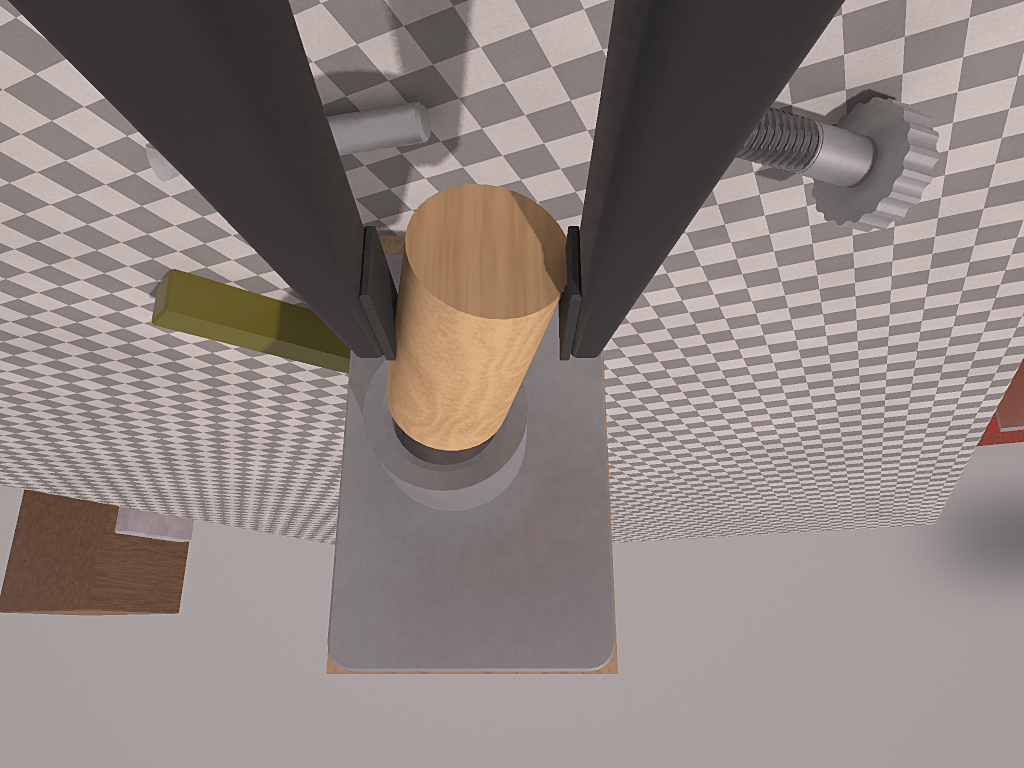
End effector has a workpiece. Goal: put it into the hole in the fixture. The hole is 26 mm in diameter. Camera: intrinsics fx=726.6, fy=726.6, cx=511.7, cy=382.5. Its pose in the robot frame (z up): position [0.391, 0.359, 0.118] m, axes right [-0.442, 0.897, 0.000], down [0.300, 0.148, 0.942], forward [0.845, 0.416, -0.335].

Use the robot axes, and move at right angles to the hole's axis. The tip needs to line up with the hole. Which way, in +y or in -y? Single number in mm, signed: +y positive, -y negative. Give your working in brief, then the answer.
Move right ≈ -1.5 mm, along [-0.42, 0.86, -0.28]
Move away from the camera ≈ 3.6 mm, along [0.12, -0.25, -0.96]
y: -1.5 × 0.86 + 3.6 × -0.25 = -2.2 mm
Answer: -2.2
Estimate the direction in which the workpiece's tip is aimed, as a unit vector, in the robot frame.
[0.96, 0.24, 0.16]
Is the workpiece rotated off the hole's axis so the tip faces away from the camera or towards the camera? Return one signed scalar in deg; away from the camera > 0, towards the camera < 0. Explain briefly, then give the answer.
Tip at [448, 393]
30 mm back along its center line: [471, 314]
If it were straight, that would be at [434, 336]
The difference has a component of 15.0 px away from the camera
At about 5.35 px/mm, that's 15.0 / 5.35 = 2.8 mm
Its back end leans asin(2.8 / 30) = 5° that way, so its tip points towards the camera
Answer: -5
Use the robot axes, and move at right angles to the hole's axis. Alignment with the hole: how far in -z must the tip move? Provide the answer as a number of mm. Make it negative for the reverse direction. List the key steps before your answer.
Move right ≈ -1.5 mm, along [-0.42, 0.86, -0.28]
Move away from the camera ≈ 3.6 mm, along [0.12, -0.25, -0.96]
z: -1.5 × -0.28 + 3.6 × -0.96 = -3.0 mm
Answer: 3.0
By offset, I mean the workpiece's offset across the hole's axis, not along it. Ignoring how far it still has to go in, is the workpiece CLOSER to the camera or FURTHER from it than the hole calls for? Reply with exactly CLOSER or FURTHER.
CLOSER
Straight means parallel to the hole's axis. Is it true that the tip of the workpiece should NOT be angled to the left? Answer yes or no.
yes
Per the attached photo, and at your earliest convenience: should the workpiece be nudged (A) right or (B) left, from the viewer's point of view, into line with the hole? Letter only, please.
B
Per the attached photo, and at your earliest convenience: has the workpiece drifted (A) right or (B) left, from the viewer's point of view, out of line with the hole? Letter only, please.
A
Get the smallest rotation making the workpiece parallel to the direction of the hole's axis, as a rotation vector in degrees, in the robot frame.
[-4, 8, 12]
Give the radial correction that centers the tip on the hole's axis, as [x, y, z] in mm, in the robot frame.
[1.1, -2.2, -3.1]
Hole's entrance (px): [445, 409]
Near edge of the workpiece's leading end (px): [465, 449]
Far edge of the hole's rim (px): [432, 359]
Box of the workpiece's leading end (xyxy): [386, 341, 508, 450]
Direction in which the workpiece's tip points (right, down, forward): [-0.21, 0.47, 0.86]
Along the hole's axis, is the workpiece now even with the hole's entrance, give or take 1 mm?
No
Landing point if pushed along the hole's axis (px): [455, 421]
